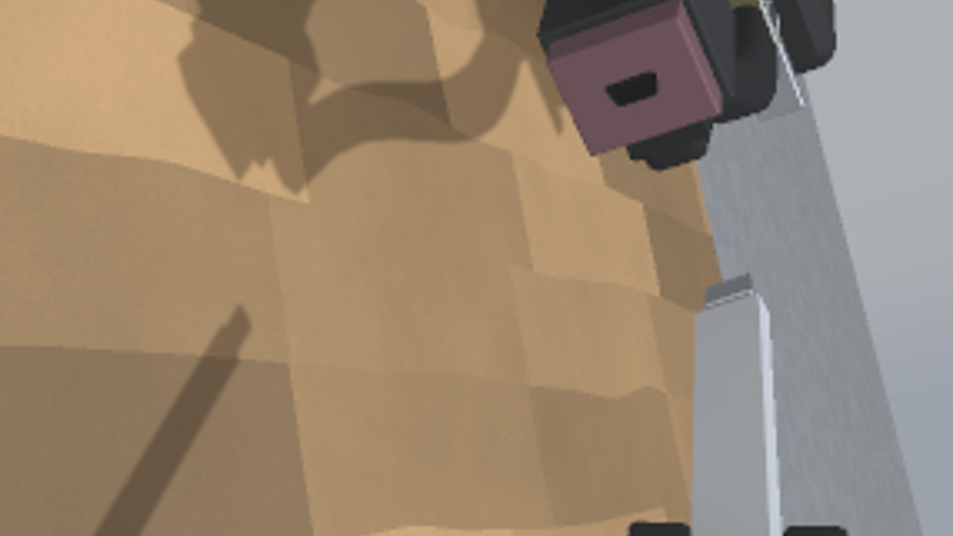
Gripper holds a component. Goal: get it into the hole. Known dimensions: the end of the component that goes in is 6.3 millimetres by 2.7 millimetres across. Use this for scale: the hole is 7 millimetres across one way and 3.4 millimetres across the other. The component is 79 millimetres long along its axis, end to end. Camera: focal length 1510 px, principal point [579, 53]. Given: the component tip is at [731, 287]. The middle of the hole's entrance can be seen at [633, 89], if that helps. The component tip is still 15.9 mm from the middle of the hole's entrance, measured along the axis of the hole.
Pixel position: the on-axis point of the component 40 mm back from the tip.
[735, 504]
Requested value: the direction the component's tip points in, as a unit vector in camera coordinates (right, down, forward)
[0.08, -0.43, 0.90]
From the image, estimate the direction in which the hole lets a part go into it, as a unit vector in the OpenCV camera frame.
[0.09, -0.43, 0.90]
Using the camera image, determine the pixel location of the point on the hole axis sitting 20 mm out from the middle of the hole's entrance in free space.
[624, 163]
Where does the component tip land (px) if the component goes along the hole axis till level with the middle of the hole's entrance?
[730, 222]
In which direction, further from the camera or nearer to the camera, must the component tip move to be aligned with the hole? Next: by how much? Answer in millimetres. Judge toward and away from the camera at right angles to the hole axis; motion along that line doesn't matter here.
nearer, 19.7 mm
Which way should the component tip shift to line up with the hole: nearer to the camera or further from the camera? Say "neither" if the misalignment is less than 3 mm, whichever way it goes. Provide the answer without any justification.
nearer
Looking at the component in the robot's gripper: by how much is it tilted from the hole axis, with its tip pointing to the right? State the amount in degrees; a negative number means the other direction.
-0.3
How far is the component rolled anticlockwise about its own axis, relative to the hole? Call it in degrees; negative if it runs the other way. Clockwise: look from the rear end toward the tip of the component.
+1.7
